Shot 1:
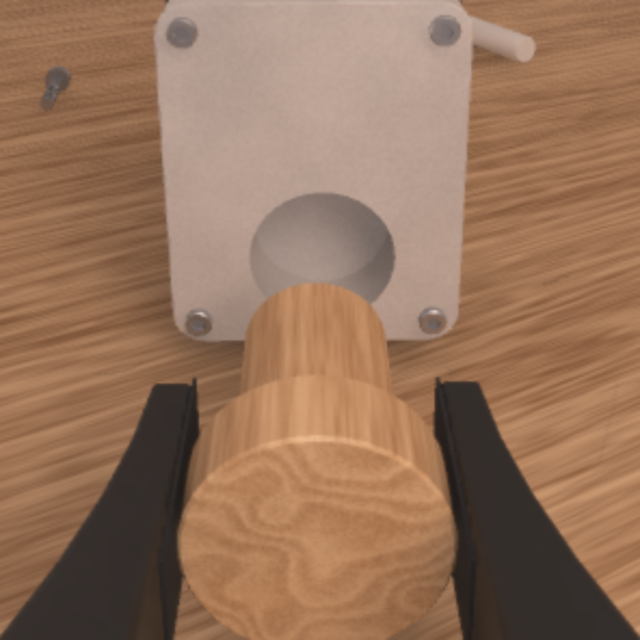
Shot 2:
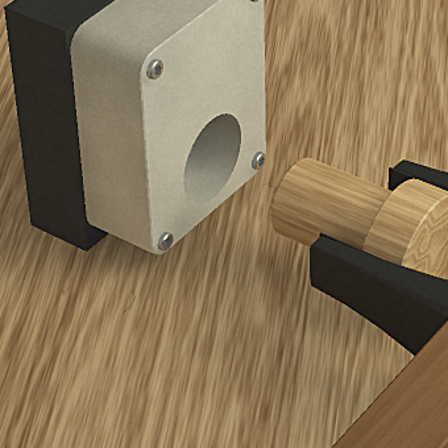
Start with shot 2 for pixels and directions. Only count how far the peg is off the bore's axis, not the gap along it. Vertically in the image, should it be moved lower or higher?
Higher
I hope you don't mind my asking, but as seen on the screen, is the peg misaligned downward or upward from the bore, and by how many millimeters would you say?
Downward, 1 mm
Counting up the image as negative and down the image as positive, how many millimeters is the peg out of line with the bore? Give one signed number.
+1 mm
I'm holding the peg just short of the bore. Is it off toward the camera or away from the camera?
It's off toward the camera.
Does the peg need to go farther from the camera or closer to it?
Farther from the camera, by 1 mm.
